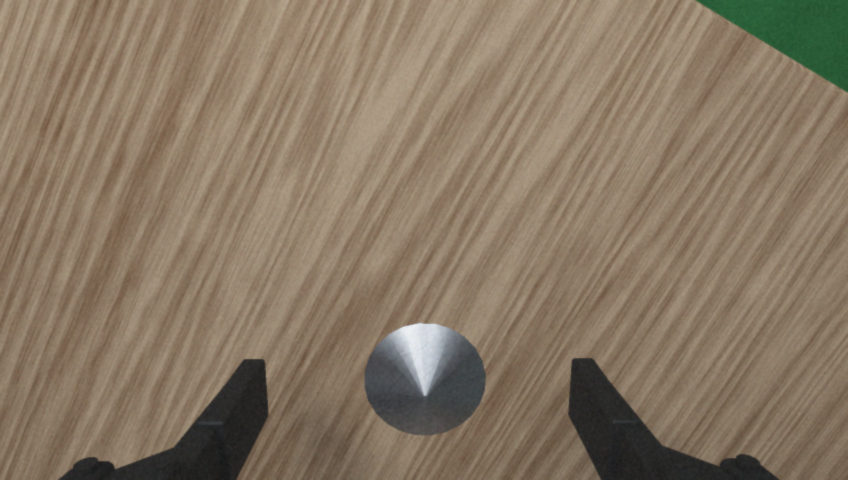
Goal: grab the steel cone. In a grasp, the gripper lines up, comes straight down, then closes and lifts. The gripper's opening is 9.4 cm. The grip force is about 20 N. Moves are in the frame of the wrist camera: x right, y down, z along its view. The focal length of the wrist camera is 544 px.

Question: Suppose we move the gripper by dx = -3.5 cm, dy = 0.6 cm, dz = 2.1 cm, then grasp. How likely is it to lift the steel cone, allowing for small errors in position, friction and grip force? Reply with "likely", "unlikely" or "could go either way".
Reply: unlikely
